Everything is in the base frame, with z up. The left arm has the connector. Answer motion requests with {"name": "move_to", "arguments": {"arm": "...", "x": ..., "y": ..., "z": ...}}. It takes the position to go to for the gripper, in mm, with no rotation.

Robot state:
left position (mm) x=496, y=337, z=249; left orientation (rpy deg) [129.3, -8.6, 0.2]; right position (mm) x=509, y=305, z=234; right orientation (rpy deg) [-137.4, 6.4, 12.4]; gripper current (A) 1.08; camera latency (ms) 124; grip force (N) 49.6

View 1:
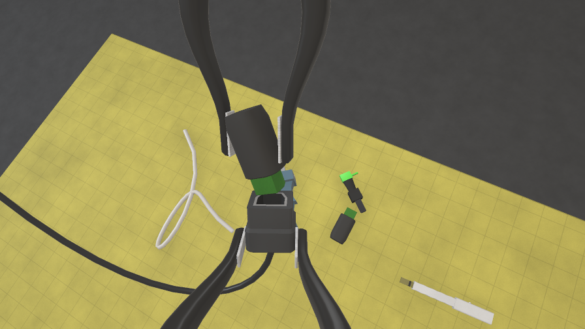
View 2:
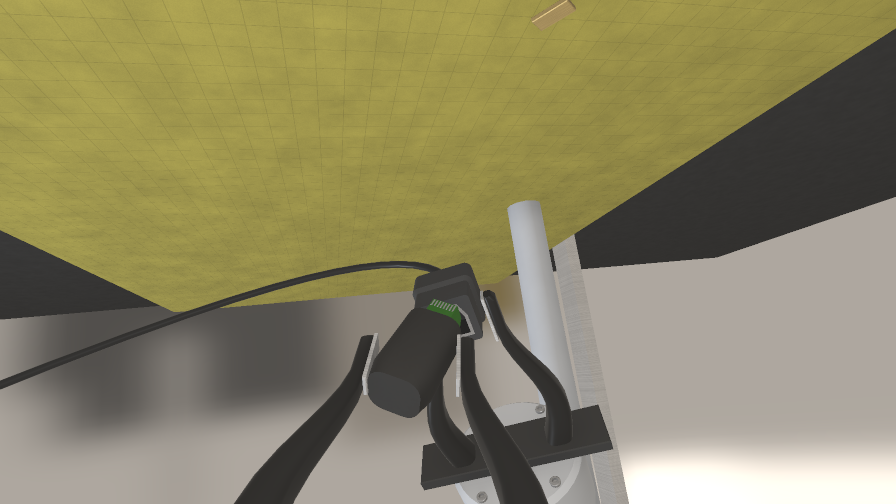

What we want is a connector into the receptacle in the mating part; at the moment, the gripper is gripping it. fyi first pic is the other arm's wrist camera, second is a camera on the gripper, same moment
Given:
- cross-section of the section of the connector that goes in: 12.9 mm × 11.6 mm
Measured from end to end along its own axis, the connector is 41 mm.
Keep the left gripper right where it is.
{"name": "move_to", "arguments": {"arm": "left", "x": 496, "y": 337, "z": 249}}
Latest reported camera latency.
124 ms
